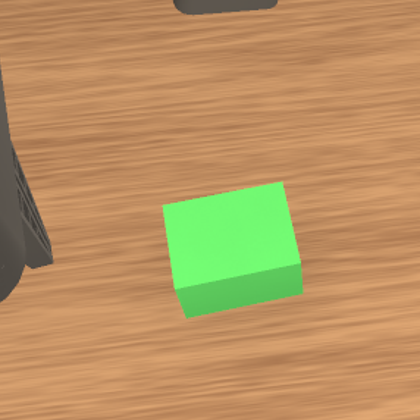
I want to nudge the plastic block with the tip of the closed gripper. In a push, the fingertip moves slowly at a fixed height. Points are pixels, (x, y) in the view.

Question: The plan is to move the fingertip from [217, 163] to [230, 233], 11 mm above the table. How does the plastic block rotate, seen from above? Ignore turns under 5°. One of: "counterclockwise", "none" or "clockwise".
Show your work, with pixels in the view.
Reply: In the view, it goes mostly down.
The center of mass is at [234, 250].
The push's line passes through the center of mass.
Pushing down, through the center of mass, slides it with almost no turn.
Answer: none
